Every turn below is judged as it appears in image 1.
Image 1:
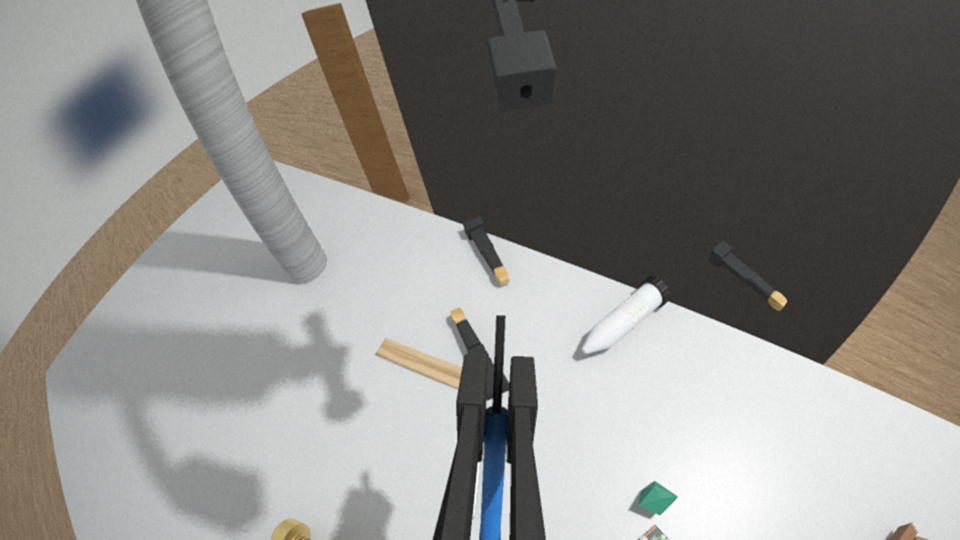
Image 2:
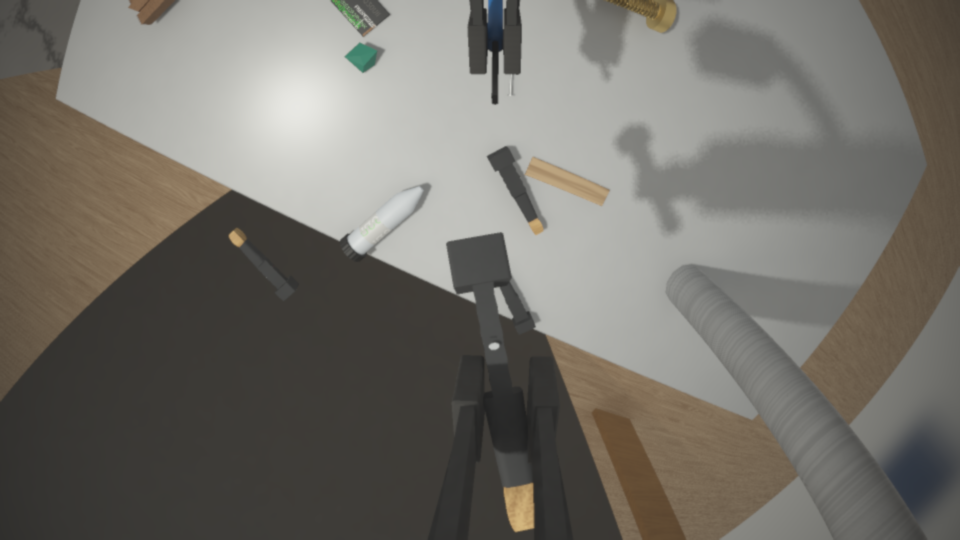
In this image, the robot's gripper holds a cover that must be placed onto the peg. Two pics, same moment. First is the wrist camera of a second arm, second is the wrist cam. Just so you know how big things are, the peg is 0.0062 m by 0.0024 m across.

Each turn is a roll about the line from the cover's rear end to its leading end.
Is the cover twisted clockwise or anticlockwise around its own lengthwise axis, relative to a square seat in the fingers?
anticlockwise
